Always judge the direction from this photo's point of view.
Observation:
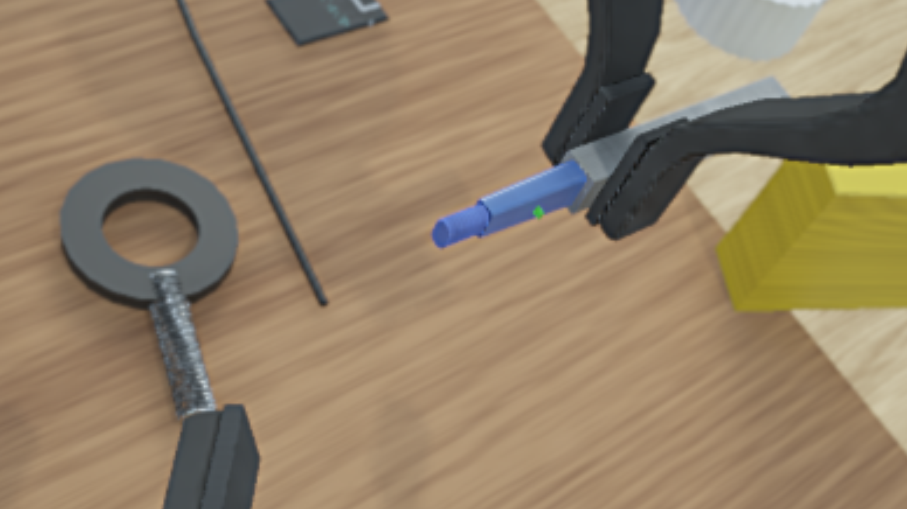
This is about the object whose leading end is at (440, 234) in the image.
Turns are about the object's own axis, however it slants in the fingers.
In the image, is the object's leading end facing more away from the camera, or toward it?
Toward
